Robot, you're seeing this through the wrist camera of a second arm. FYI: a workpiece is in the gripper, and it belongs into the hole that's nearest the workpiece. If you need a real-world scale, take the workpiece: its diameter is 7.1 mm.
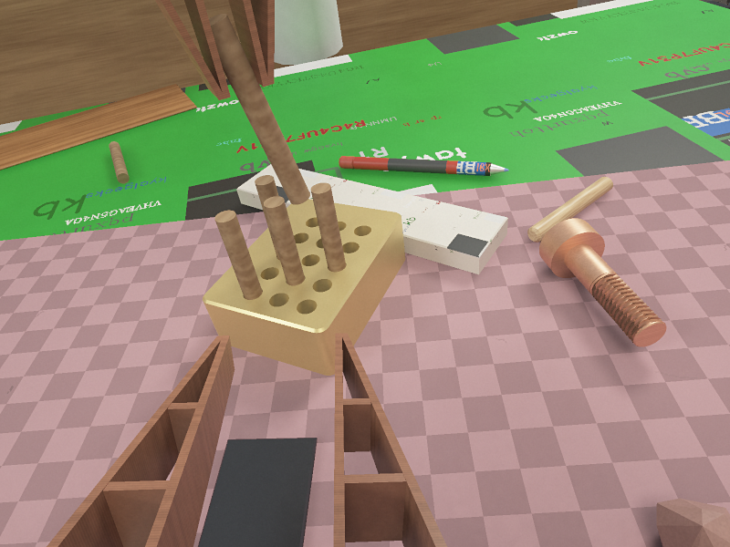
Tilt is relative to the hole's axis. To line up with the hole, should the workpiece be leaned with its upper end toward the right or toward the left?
Its upper end should be leaned toward the right.

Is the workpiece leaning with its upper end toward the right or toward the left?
Its upper end is leaning toward the left.

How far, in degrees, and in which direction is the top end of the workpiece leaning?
11° to the left

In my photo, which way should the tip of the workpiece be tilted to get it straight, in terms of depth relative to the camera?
Toward the camera

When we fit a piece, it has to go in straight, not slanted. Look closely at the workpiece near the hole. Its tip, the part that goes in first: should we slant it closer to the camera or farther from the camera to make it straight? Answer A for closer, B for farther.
A
